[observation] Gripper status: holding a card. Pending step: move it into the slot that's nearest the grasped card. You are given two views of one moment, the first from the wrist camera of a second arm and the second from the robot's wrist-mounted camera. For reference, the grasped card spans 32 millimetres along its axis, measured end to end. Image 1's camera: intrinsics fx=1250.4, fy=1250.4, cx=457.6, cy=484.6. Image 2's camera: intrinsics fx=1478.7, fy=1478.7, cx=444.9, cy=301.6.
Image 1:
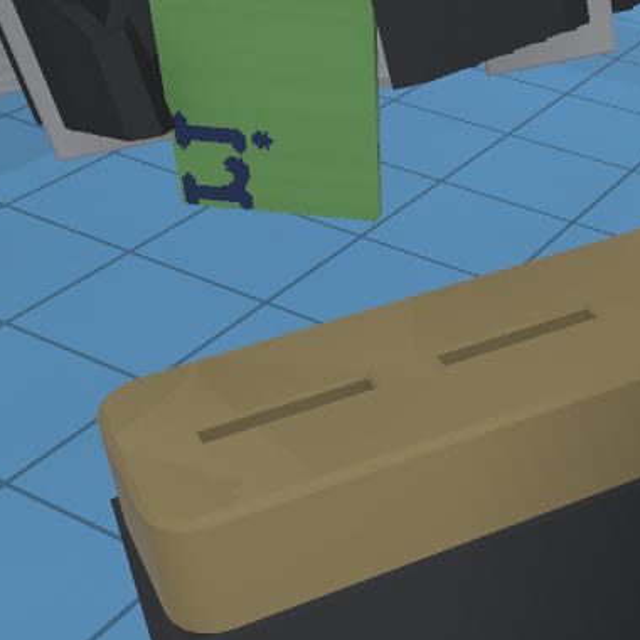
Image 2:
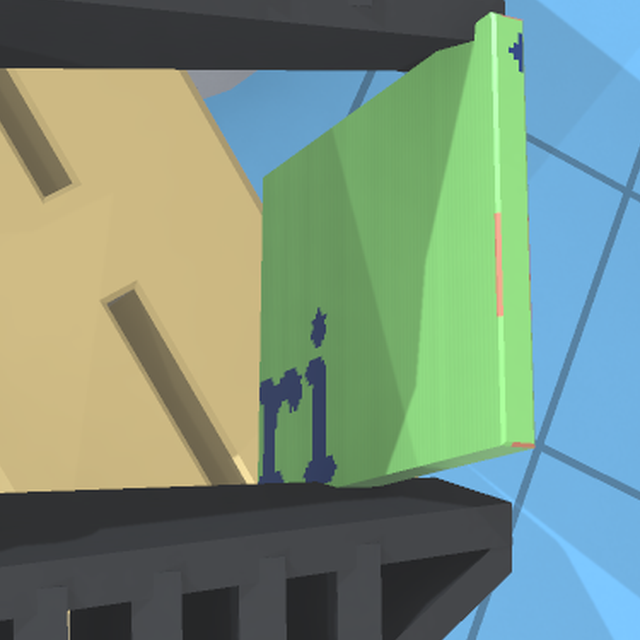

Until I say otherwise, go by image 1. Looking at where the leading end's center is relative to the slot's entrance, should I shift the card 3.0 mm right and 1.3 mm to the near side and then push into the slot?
Not yet. That move goes the wrong way. Tilt the card's rear end 6° to the far side, pivoting on its leading end. Roll it 34° counterclockwise, as seen from its rear end. Move the card 3.0 mm left and 1.3 mm to the near side. Then slide it straight in.
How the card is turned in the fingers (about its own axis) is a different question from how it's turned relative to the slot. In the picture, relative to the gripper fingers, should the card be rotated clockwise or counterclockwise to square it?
It should be rotated counterclockwise.
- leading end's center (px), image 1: (282, 208)
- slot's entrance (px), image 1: (286, 407)
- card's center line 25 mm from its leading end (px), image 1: (263, 10)
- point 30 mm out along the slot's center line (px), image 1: (256, 208)
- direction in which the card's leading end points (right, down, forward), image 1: [-0.02, 0.68, 0.73]
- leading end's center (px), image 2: (272, 340)
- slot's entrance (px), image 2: (191, 415)
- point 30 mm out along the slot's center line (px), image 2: (304, 375)
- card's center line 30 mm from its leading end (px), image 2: (494, 232)
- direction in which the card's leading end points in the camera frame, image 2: [-0.50, 0.22, 0.84]
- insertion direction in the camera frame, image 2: [-0.42, 0.16, 0.89]
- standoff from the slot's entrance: 28.9 mm
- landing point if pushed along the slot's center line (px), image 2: (169, 386)
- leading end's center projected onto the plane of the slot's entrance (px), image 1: (308, 398)
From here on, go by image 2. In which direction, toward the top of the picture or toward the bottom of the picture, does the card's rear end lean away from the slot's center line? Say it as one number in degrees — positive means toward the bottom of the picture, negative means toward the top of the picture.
-1
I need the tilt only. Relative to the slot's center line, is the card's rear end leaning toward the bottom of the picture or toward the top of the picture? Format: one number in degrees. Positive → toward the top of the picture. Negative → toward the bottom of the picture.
1
